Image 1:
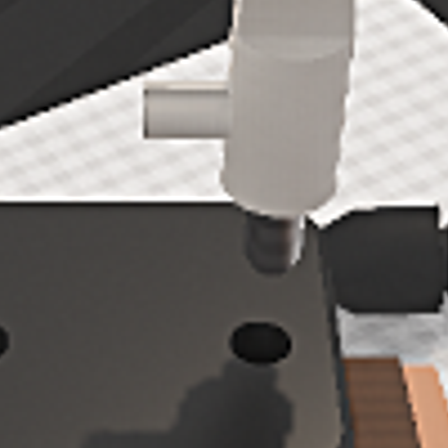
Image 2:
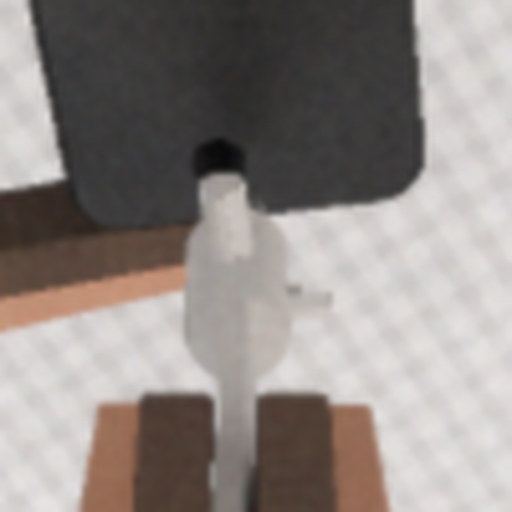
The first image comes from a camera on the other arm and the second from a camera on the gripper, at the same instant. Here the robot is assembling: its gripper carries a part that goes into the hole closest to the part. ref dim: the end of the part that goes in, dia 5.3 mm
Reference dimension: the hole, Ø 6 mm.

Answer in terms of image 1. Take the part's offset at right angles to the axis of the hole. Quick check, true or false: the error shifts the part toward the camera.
False
